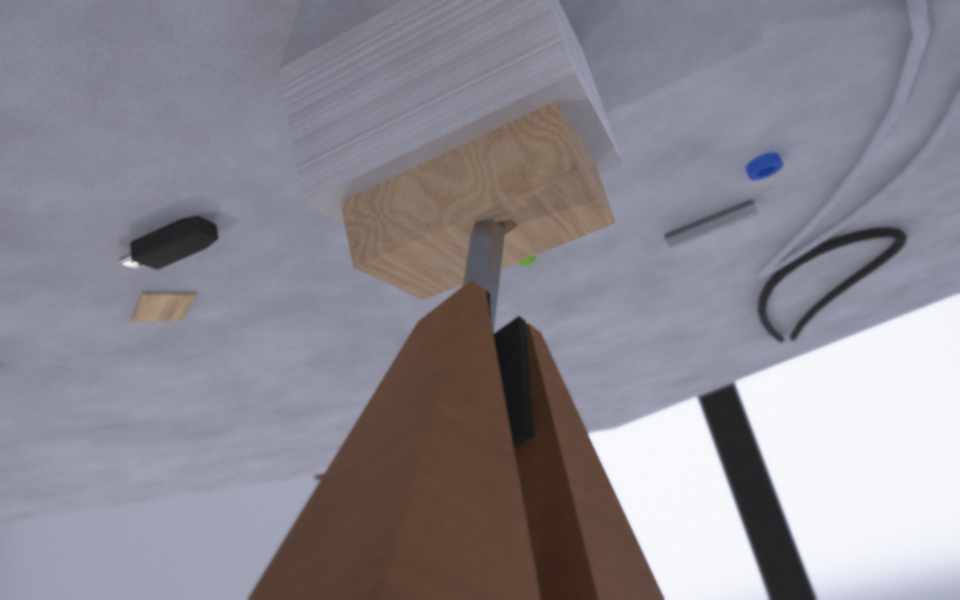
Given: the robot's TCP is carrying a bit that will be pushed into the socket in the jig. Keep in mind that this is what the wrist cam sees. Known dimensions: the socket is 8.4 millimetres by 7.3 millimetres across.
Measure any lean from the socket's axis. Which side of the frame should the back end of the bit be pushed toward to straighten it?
Right

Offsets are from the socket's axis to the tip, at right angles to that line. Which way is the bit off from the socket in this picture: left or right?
left

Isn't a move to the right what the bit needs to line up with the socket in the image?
Yes

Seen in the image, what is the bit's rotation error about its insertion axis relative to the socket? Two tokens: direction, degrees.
anticlockwise 20

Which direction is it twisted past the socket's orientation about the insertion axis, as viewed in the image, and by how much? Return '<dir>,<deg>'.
counterclockwise,20

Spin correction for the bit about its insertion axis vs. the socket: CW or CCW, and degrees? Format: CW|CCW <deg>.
CW 20

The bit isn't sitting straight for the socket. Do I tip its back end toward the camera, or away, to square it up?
Away

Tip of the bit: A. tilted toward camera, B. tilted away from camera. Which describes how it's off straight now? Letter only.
B

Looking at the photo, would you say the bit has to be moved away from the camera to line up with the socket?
Yes

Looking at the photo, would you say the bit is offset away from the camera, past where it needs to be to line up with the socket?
No

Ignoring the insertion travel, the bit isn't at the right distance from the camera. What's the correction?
Move it farther from the camera.
